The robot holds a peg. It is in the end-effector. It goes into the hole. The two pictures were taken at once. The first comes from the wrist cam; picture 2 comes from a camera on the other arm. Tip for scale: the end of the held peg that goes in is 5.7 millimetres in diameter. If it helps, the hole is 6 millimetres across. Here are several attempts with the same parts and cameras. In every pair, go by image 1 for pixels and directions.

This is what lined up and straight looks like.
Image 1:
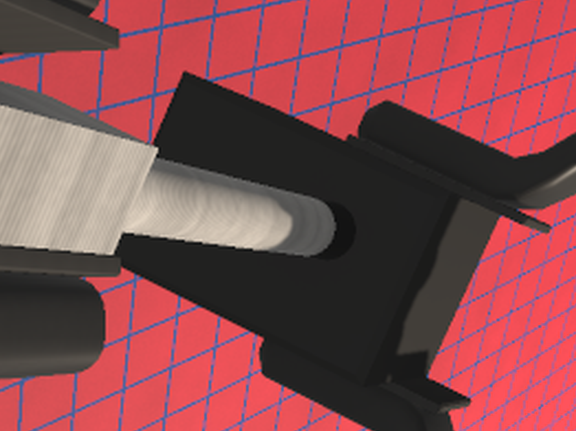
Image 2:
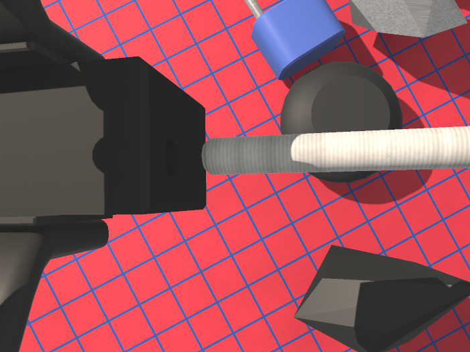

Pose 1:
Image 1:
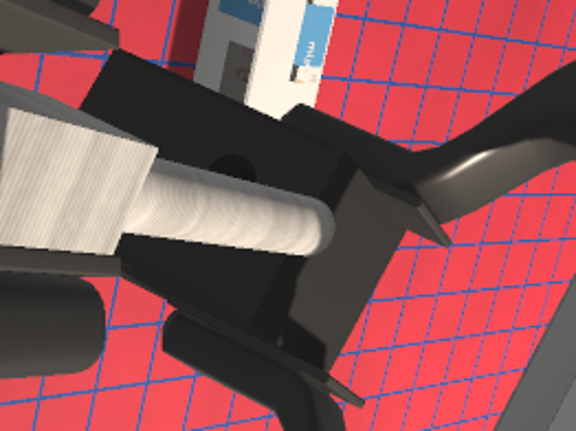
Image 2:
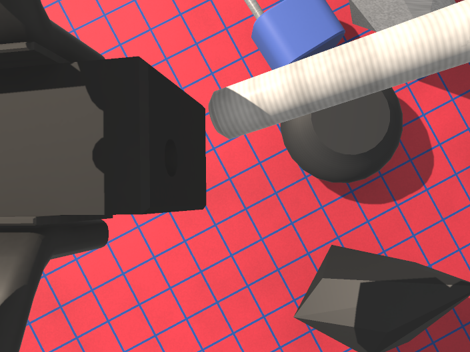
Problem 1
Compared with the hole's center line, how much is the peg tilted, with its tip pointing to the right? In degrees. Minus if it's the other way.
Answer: 1
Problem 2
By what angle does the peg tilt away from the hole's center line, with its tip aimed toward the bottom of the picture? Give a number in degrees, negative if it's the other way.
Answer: -15
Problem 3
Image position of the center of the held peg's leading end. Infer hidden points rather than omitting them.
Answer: (310, 227)
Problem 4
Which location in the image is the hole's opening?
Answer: (229, 179)
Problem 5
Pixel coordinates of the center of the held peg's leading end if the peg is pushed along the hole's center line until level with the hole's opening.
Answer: (342, 261)
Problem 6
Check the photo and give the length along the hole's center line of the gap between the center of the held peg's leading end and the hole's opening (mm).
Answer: 11.2 mm

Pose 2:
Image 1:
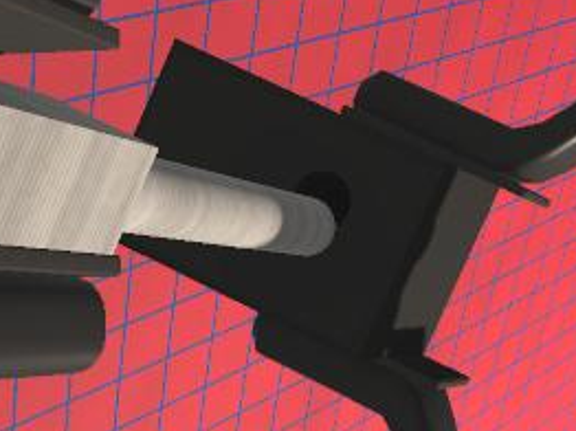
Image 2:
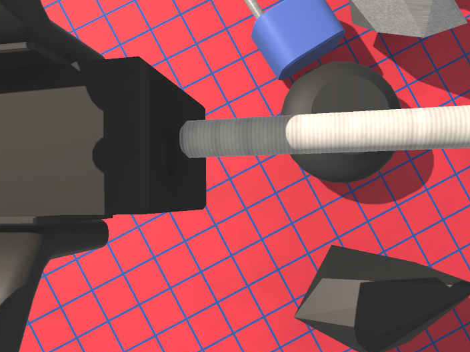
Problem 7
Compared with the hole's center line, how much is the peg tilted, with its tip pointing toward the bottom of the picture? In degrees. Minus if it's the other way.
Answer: 0
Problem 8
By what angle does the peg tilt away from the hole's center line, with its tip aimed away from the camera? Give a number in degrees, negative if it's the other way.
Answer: 0
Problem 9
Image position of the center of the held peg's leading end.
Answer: (310, 227)
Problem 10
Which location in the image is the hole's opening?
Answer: (321, 200)
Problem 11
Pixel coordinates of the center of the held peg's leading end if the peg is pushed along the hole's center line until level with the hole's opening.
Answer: (317, 228)
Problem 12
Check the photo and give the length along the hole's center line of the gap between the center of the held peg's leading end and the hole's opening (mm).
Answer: 2.2 mm

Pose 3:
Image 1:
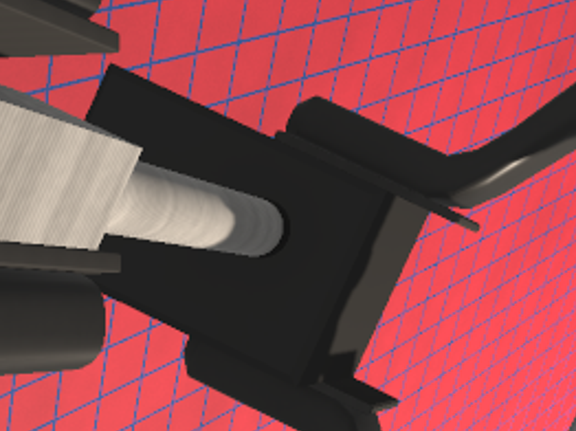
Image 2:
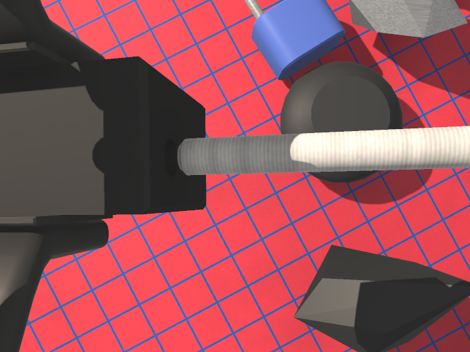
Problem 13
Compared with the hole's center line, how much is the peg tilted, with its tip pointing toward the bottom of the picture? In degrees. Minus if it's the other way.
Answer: 0
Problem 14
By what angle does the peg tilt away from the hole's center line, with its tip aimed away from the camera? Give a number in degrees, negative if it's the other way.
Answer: 0
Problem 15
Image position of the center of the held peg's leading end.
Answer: (257, 227)
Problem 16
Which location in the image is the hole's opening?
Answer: (261, 227)
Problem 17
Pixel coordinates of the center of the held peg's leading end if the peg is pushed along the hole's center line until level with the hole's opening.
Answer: (261, 228)
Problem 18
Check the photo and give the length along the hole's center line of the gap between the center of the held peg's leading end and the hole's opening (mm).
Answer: 1.7 mm

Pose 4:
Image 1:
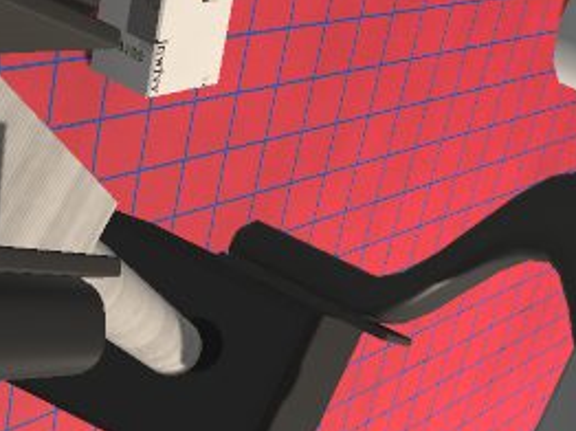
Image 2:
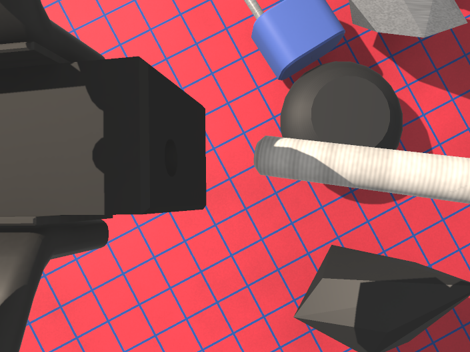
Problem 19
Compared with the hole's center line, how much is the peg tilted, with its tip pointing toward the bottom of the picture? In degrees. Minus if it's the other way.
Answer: 8
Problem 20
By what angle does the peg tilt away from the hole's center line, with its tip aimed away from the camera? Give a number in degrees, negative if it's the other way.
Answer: 7
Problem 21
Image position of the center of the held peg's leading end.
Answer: (173, 347)
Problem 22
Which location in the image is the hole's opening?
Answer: (195, 344)
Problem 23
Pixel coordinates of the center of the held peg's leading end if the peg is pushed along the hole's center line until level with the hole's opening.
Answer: (218, 353)
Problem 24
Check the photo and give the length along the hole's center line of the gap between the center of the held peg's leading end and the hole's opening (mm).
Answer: 14.0 mm
